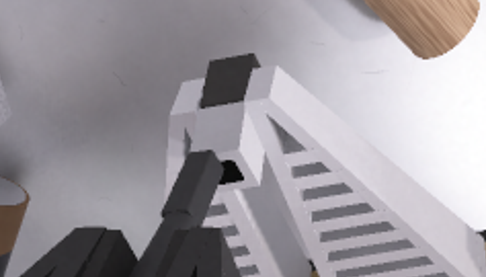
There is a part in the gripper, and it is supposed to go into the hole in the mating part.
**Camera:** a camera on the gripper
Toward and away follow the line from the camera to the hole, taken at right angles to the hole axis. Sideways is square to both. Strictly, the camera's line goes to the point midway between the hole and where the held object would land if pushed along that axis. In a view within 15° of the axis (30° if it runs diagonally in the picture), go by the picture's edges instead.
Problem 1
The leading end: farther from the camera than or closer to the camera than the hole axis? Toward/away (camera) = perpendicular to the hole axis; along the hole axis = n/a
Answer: Closer
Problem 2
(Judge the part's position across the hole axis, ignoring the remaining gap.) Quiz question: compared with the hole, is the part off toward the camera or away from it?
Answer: Toward it
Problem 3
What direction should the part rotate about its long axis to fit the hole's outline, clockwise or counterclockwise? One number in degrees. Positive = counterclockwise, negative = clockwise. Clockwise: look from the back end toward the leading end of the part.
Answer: -1
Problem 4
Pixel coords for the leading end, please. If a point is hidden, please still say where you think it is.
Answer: (206, 161)
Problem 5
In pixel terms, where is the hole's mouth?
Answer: (225, 172)
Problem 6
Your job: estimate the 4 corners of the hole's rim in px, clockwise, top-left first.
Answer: (203, 164), (233, 159), (246, 180), (217, 185)
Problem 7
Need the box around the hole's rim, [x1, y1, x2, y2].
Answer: [203, 159, 246, 185]
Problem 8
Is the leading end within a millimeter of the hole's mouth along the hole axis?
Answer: Yes
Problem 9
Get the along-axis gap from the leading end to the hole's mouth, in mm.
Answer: 0.5 mm
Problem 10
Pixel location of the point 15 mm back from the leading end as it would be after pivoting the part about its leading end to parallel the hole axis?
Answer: (193, 228)
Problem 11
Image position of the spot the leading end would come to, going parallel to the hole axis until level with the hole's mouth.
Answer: (206, 159)
